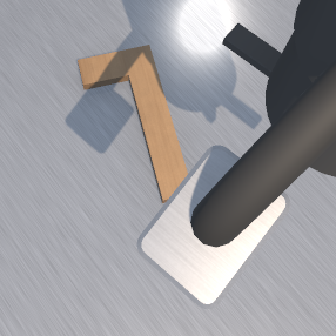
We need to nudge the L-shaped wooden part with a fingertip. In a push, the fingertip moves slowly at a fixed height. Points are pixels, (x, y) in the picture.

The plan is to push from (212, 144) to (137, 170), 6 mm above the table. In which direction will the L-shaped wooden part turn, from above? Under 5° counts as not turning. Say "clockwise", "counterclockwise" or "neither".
clockwise
